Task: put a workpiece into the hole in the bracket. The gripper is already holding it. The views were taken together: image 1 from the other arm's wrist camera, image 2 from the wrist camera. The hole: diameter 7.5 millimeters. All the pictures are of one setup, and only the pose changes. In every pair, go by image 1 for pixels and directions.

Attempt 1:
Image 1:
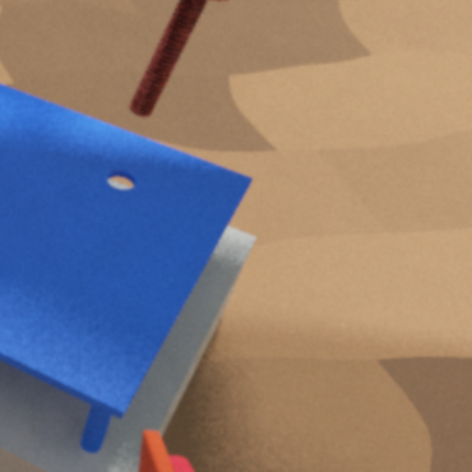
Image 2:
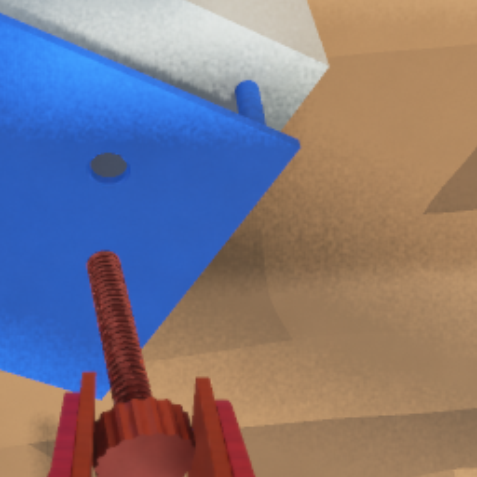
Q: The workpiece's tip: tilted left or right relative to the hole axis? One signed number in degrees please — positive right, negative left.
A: -10

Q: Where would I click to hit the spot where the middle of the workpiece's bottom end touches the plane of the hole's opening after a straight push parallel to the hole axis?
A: [121, 183]

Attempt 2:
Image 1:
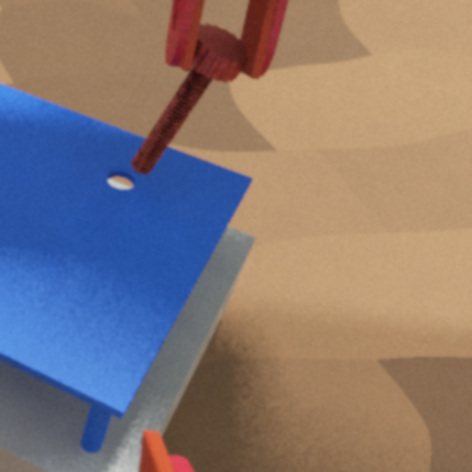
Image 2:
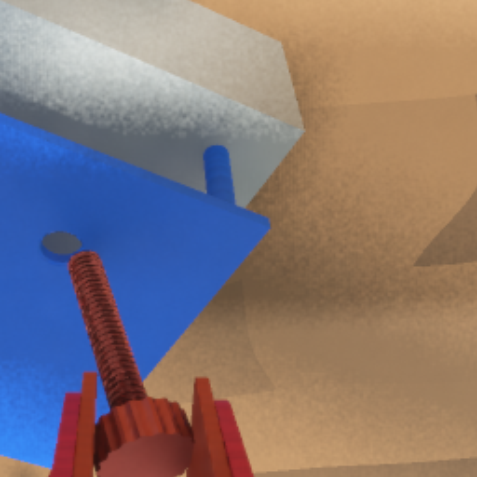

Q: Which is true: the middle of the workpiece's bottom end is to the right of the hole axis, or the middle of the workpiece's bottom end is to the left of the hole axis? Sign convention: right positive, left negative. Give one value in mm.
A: +4

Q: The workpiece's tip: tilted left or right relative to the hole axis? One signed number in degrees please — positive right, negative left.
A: -16

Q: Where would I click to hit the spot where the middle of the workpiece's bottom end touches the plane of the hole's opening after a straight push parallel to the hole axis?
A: [137, 178]

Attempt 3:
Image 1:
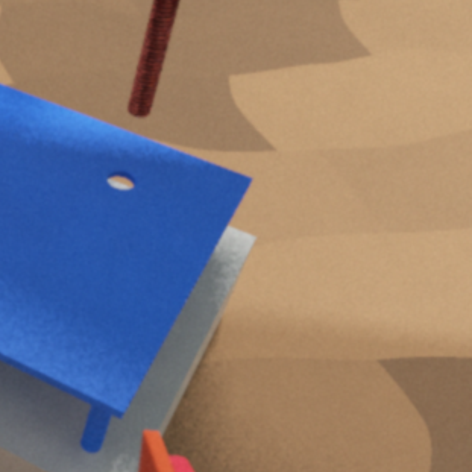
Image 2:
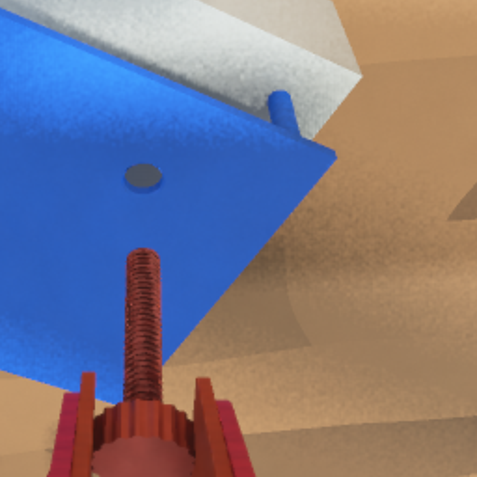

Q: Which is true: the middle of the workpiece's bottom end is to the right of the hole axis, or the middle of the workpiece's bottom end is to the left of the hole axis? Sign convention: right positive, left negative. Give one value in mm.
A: 0

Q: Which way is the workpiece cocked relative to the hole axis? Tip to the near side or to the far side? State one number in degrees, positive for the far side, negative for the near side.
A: 0

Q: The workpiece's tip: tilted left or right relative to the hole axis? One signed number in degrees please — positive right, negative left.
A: 0

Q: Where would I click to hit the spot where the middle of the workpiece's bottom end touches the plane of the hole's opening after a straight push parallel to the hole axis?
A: [121, 178]

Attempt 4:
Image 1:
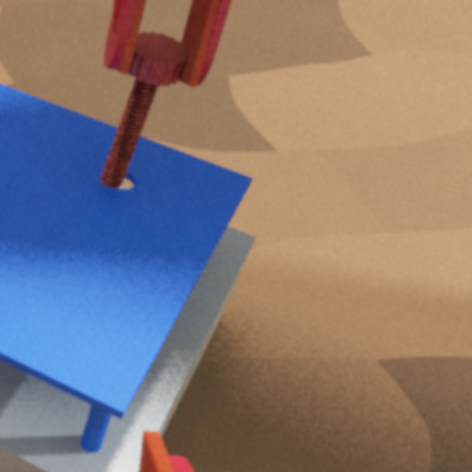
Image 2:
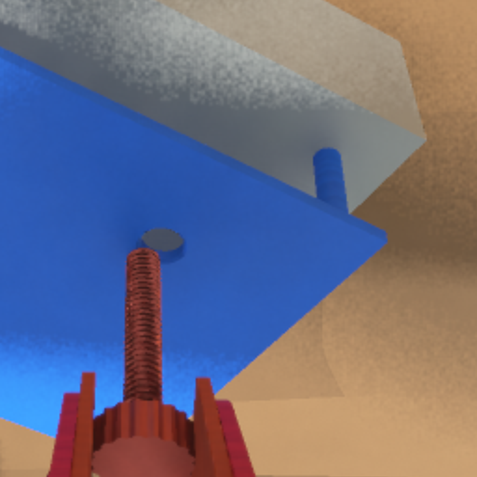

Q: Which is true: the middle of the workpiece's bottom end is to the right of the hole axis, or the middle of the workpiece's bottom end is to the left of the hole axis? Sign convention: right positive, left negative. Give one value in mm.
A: -2

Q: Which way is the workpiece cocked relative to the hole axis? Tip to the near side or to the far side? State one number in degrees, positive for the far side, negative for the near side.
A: -3

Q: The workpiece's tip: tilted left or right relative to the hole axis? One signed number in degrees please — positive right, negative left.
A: -5

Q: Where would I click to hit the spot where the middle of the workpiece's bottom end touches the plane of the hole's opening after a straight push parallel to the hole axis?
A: [110, 184]
